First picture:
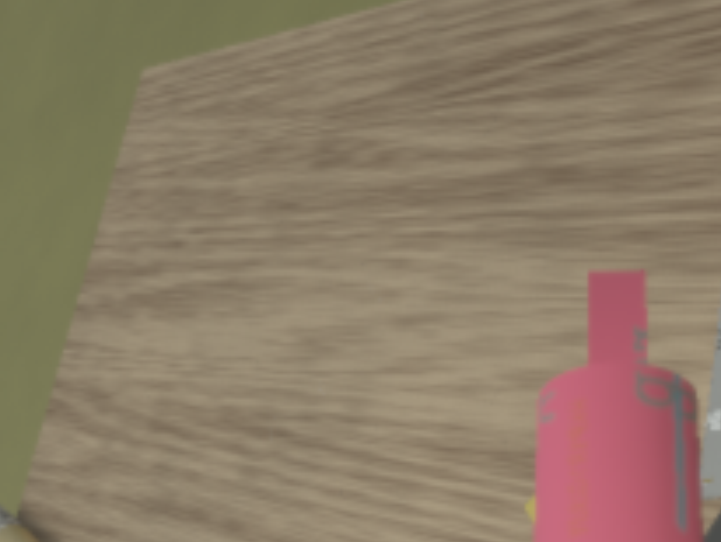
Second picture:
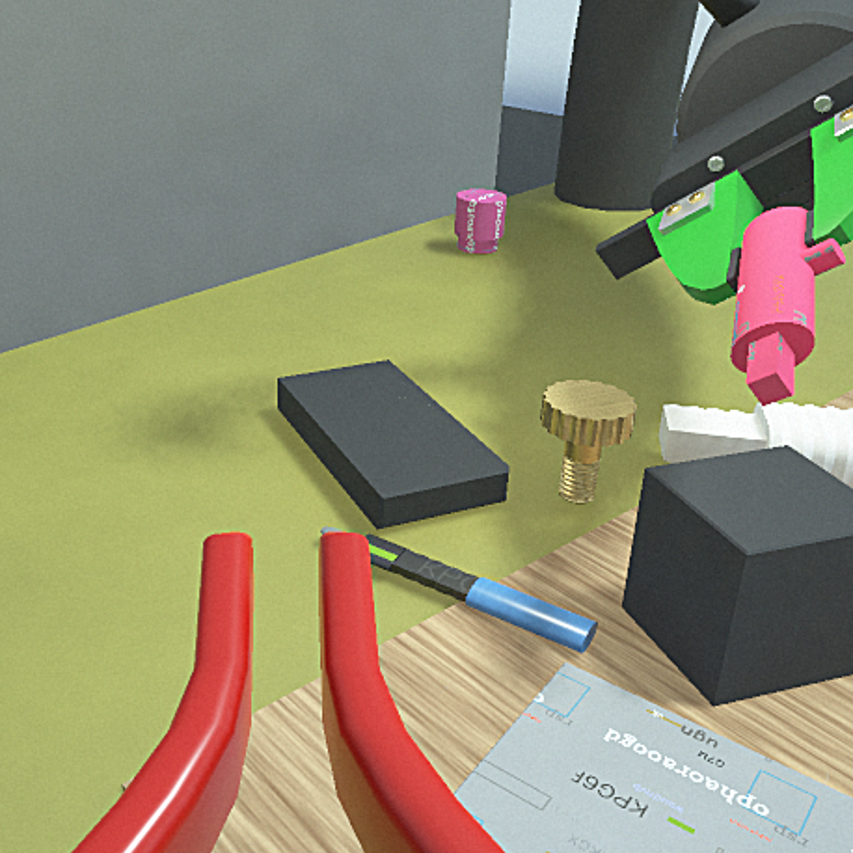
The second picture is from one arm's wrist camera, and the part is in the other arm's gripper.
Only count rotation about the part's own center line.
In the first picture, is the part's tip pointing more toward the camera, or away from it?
away
